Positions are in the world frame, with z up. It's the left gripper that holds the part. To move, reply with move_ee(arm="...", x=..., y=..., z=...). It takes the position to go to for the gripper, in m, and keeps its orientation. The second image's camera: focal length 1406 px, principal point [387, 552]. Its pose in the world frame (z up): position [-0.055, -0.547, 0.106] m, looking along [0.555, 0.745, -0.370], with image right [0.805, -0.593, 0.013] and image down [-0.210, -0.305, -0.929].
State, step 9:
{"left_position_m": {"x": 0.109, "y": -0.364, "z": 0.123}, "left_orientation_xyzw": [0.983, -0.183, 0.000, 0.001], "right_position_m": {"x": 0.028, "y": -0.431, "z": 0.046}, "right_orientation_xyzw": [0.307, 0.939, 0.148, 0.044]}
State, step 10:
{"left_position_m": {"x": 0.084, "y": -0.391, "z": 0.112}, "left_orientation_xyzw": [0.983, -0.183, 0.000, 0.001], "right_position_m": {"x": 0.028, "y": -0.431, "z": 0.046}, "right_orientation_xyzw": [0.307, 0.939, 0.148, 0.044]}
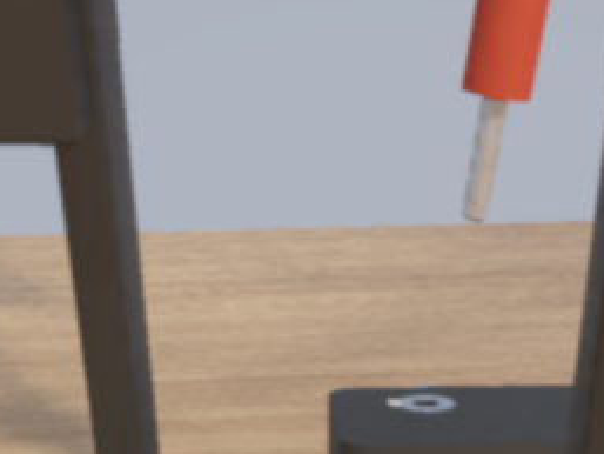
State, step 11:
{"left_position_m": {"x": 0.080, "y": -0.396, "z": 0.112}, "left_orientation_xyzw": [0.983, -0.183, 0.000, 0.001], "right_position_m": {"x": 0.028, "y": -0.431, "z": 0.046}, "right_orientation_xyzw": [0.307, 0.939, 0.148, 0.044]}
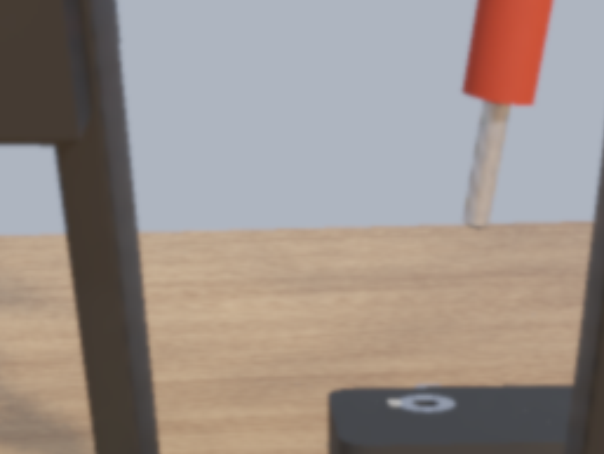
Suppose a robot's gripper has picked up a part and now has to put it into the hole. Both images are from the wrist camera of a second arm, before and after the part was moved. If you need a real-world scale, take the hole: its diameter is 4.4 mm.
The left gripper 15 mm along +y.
move_ee(arm="left", x=0.080, y=-0.381, z=0.112)
